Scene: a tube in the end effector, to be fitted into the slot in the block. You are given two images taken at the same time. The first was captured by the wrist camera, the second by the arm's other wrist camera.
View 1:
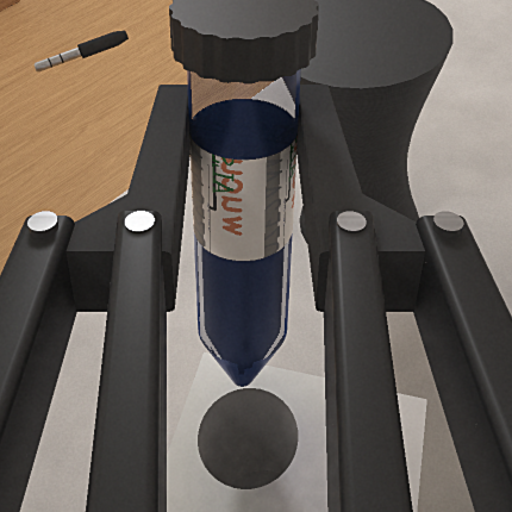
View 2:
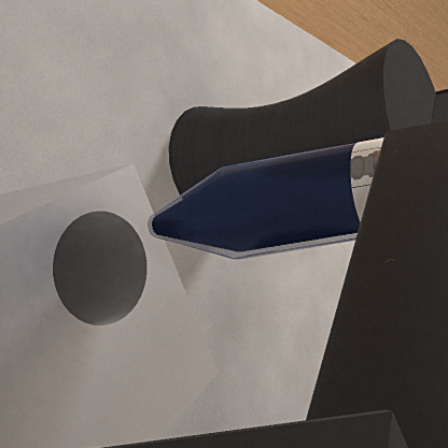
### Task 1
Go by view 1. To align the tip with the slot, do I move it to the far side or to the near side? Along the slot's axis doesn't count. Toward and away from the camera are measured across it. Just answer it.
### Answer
near side

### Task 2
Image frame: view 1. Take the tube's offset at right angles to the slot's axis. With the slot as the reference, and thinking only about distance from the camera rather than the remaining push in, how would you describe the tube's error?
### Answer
Further from the camera than the target

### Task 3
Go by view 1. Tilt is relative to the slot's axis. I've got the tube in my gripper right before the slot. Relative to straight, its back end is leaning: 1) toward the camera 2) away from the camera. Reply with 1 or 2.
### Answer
2

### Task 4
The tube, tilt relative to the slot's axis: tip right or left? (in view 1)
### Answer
left

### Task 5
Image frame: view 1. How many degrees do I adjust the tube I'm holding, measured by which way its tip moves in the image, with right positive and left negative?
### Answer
7.0°
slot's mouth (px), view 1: (247, 435)
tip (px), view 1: (242, 377)
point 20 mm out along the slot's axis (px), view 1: (239, 395)
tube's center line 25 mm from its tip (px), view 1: (242, 313)
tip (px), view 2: (154, 225)
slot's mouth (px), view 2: (103, 267)
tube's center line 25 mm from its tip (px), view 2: (250, 209)
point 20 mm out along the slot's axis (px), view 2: (174, 253)
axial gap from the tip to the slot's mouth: 7.1 mm
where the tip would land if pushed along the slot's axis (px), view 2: (131, 230)
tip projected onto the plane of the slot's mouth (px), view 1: (244, 391)

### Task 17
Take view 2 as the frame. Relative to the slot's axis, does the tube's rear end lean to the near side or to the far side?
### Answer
far side

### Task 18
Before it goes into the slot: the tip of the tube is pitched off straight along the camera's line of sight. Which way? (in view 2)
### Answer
Toward the lens

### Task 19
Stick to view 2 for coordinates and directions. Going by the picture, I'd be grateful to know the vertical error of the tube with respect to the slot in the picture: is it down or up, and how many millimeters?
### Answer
Up, 7.3 mm
